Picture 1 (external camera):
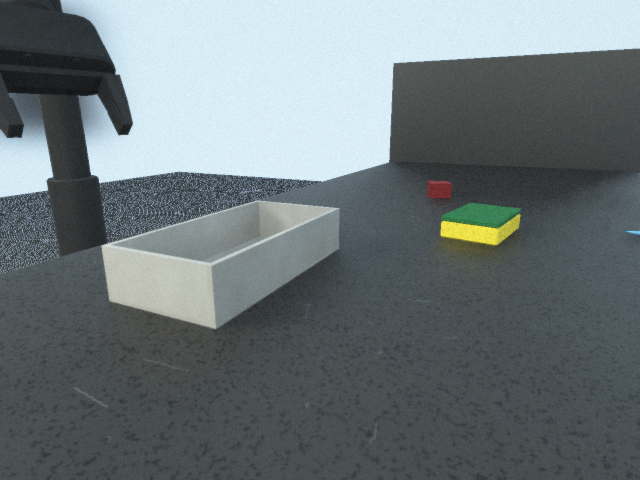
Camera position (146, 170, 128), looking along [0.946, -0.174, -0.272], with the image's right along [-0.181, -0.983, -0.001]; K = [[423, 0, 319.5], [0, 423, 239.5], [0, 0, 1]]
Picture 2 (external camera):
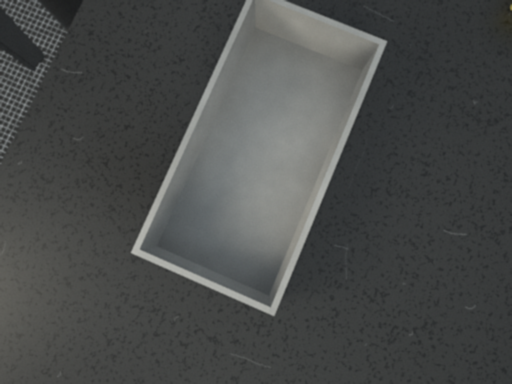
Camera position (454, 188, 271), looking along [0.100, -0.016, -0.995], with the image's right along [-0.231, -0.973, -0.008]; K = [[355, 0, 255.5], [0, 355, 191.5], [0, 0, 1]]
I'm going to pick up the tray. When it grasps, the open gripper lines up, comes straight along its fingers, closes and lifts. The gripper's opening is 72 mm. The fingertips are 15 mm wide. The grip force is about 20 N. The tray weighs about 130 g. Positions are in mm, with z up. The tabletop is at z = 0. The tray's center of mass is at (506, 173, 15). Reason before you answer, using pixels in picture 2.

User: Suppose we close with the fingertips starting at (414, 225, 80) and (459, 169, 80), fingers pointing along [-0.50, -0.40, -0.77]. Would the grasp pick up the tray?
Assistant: Open fingertips: (207, 319) and (290, 210)
Their height above the table: 80 mm
Way in: clear.
Between the pads: nothing. They close 43 mm short of it.
Answer: No
